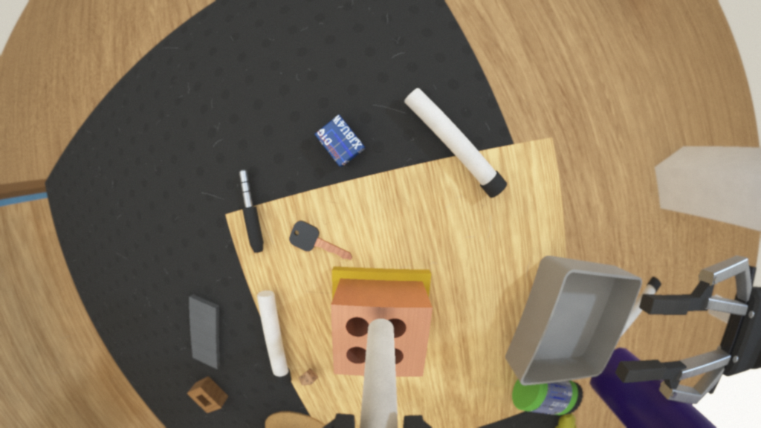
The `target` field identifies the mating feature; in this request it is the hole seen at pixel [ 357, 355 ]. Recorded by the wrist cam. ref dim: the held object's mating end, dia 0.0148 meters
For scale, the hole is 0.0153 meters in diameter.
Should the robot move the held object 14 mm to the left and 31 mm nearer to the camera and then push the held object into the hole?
Not yet. That move goes the wrong way. Swing the held object's back end 3° nearer to the camera, pivoting on its tip. Shift the held object 14 mm to the left and 31 mm further from the camera. Then push it straight in.
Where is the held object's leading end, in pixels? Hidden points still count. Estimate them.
(380, 327)
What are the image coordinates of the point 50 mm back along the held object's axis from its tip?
(379, 389)
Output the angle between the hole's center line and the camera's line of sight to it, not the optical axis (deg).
38°
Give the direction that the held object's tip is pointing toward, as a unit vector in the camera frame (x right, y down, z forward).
[0.01, -0.21, 0.98]
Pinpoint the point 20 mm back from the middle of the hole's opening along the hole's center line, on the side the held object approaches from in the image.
(355, 374)
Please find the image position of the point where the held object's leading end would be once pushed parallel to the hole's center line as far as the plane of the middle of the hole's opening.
(380, 318)
